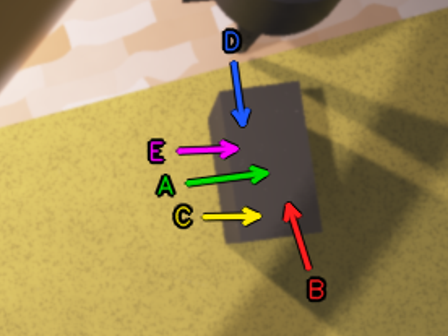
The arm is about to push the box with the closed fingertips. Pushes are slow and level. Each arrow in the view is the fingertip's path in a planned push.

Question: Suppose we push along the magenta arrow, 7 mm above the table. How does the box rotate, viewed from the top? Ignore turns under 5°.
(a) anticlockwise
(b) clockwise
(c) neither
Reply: b
